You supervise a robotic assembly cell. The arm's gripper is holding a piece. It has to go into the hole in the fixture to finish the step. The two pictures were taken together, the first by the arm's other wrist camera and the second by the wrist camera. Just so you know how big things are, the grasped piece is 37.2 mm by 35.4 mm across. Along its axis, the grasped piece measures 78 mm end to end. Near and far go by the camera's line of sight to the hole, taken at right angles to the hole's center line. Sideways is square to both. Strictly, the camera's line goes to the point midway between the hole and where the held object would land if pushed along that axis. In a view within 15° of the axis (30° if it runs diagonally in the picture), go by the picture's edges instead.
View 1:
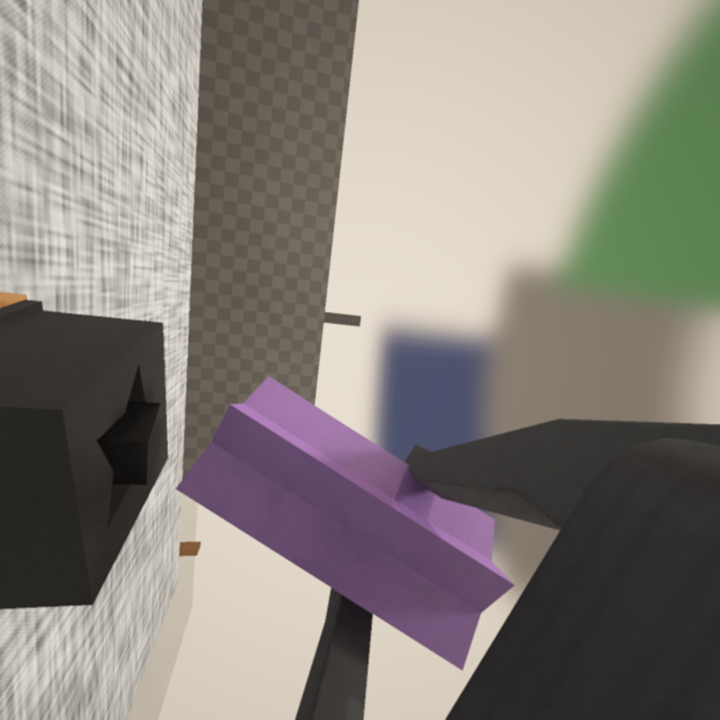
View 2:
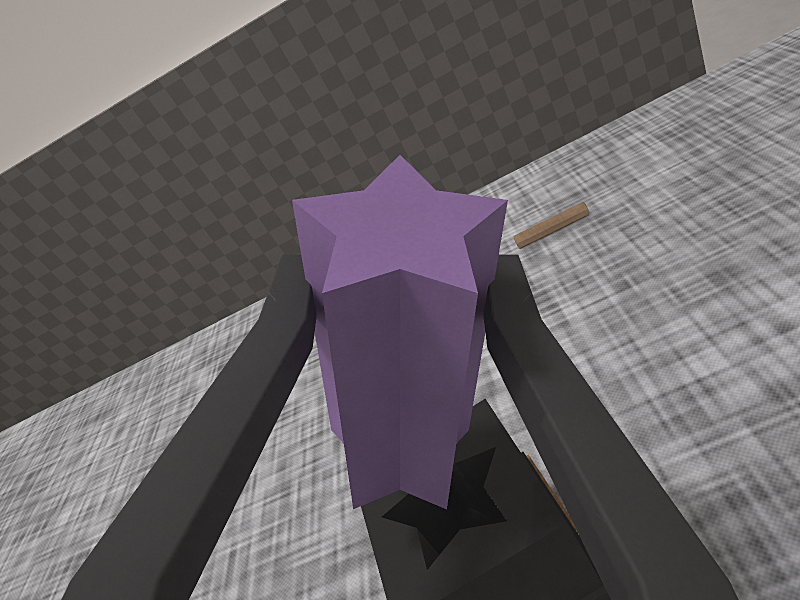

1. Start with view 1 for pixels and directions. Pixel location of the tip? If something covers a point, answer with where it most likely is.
(226, 433)
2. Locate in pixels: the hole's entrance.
(133, 442)
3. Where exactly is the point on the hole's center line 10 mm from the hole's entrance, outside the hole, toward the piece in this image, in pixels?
(175, 443)
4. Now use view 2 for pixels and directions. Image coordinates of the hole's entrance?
(445, 498)
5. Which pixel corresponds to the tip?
(399, 450)
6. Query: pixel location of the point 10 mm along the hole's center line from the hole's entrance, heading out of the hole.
(430, 477)
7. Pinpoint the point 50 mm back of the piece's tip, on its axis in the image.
(399, 331)
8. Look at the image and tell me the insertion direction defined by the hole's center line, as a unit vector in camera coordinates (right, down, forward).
[0.45, 0.73, 0.52]
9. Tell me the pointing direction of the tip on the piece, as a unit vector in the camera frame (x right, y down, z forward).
[0.00, 0.67, 0.74]
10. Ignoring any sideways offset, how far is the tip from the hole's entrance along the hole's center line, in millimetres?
23 mm
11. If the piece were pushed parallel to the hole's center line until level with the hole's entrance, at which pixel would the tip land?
(436, 497)
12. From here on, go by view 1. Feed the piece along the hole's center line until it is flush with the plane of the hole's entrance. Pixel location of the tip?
(135, 429)
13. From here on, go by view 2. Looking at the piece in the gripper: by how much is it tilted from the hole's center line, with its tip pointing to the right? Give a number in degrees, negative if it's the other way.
-17
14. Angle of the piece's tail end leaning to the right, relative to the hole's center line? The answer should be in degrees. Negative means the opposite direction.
17
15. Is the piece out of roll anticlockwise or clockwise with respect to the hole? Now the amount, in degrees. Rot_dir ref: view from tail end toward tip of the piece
Clockwise, 20°
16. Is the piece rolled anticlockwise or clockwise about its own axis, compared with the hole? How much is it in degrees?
Clockwise, 20°
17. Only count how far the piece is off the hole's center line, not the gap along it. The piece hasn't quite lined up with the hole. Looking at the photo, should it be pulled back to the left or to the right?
It should be pulled back to the right.
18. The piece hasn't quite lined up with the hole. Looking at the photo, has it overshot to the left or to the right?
It has overshot to the left.
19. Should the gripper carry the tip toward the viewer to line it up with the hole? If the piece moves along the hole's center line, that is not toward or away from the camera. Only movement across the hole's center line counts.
Yes
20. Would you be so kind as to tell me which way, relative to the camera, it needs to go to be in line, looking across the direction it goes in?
Toward the camera
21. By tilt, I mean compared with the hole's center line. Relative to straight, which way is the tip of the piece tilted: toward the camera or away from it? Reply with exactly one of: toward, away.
away
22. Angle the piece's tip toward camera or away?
toward
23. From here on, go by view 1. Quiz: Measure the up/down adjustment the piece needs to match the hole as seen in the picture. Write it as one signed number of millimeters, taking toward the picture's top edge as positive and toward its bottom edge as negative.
-3 mm
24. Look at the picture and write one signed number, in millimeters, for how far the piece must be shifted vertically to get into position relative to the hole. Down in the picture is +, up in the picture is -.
+3 mm
